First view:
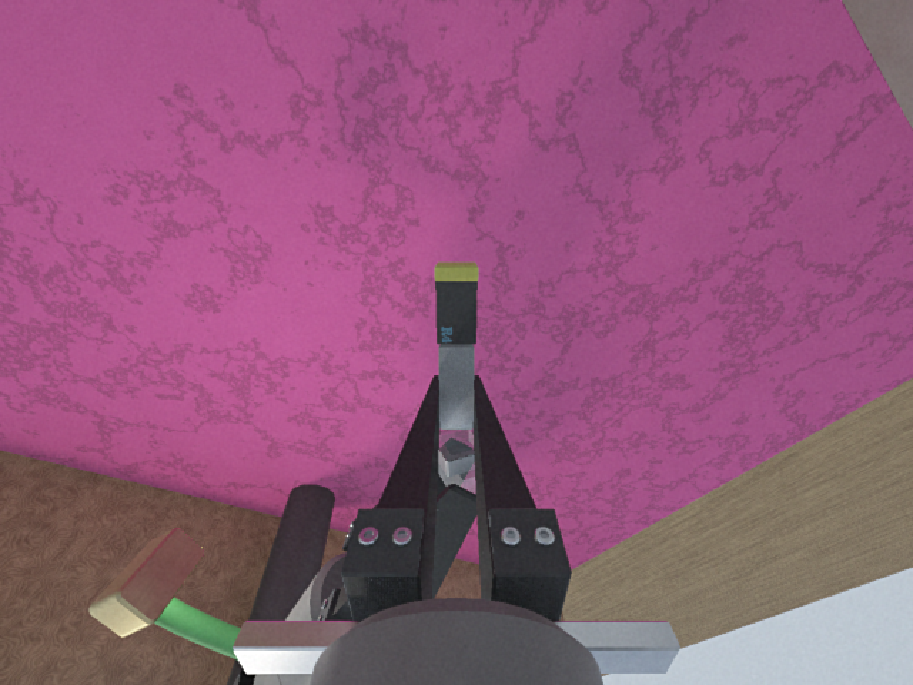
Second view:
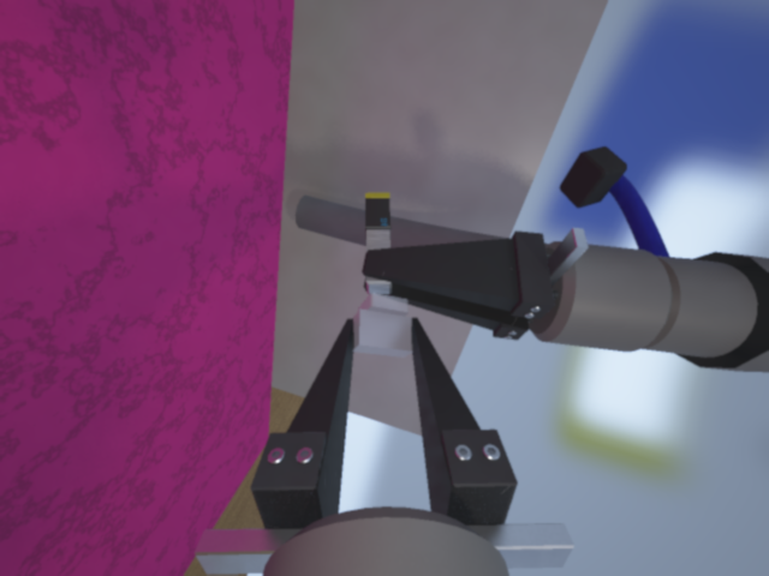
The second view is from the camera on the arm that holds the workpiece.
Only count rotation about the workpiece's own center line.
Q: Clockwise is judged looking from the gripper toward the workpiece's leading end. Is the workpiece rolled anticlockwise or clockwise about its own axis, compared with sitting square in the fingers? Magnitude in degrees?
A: 23° clockwise
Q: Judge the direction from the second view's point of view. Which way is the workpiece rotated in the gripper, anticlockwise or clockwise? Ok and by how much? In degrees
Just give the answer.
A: 23° clockwise
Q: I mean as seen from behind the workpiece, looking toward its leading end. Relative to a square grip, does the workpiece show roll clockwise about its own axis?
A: yes
